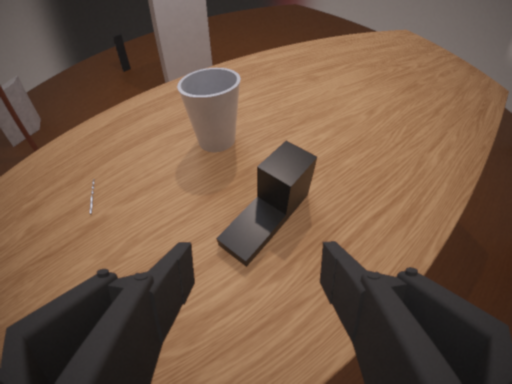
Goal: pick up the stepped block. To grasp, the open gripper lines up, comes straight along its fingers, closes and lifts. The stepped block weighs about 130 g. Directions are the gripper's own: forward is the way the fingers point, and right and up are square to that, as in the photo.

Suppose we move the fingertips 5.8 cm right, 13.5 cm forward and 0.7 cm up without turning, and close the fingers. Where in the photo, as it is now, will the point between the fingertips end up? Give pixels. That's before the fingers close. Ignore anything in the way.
(315, 201)

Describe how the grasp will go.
A finger hits the stepped block on the way in.
